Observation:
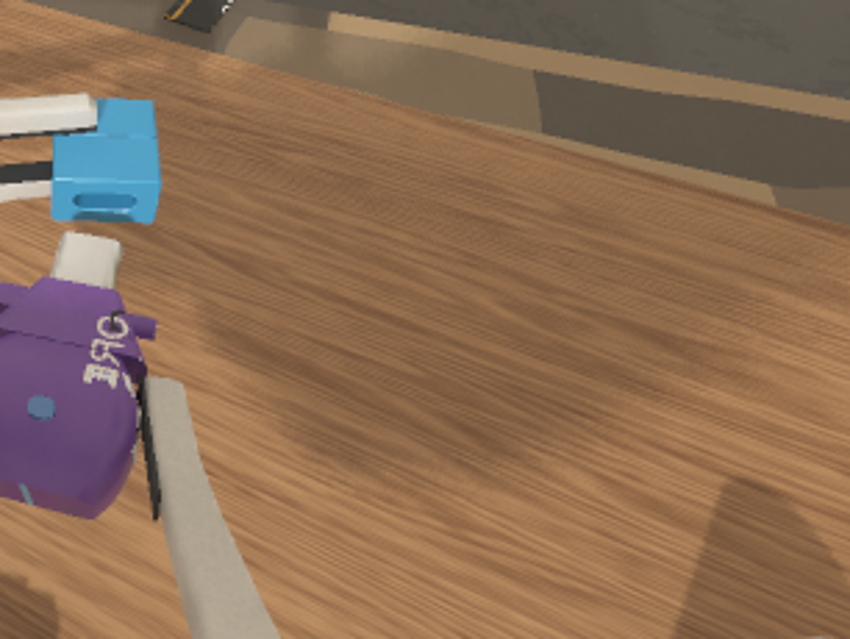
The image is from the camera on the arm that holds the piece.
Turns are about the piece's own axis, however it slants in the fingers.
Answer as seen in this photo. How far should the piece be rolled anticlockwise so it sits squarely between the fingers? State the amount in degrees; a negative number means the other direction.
-7
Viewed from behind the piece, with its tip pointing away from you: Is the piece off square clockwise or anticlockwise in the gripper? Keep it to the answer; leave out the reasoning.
anticlockwise
